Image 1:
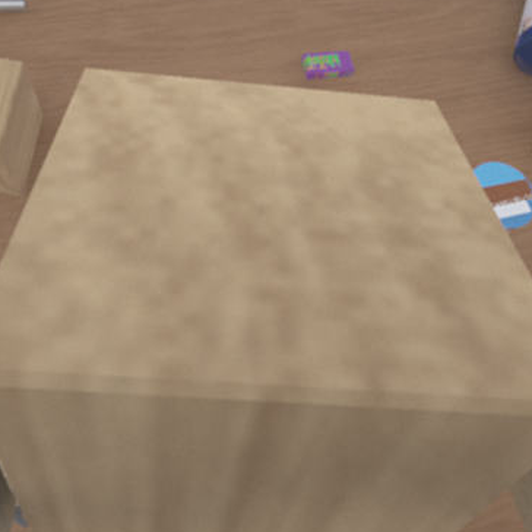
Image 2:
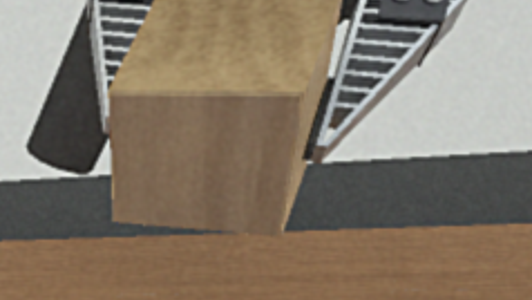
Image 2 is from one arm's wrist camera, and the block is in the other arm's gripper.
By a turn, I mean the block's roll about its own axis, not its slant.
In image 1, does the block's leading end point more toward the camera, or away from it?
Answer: Away
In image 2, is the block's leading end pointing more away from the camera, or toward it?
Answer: Toward
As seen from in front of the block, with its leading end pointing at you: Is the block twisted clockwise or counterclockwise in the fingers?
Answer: Counterclockwise
